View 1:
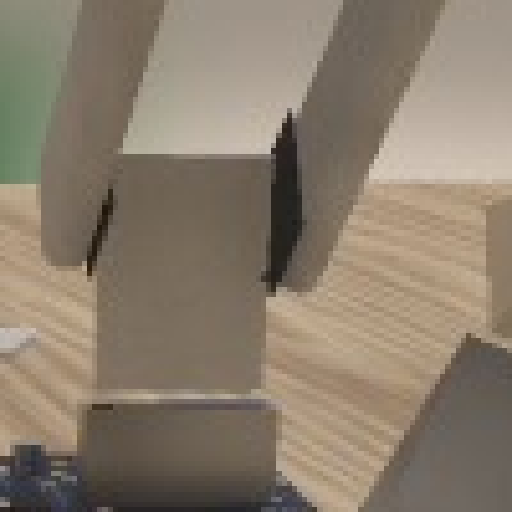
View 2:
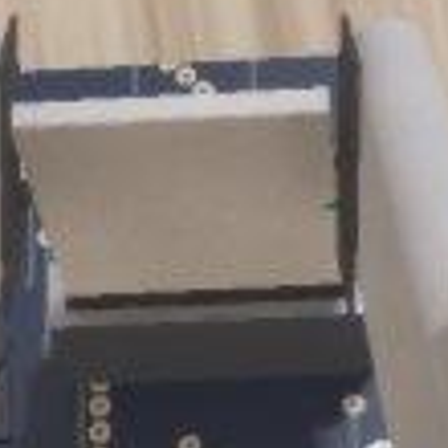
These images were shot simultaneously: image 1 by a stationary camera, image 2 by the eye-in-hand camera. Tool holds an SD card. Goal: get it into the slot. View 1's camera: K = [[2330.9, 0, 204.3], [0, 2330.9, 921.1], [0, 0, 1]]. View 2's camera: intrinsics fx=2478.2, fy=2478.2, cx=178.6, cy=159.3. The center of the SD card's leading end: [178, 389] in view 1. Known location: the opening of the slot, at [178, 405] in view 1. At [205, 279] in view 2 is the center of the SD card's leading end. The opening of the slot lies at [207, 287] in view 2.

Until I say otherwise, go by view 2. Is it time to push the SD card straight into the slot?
Yes. It's lined up and straight, so push it straight in.
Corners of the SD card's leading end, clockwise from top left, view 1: [93, 389], [259, 387], [263, 390], [96, 392]
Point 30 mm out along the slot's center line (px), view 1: [185, 184]
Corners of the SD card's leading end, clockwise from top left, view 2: [67, 274], [344, 261], [345, 283], [67, 296]
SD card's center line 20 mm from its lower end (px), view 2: [183, 177]
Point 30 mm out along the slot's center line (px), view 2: [175, 130]
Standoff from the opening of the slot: 2.2 mm
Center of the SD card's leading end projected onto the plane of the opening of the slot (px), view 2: [207, 289]
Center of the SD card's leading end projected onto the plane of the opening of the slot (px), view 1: [178, 405]
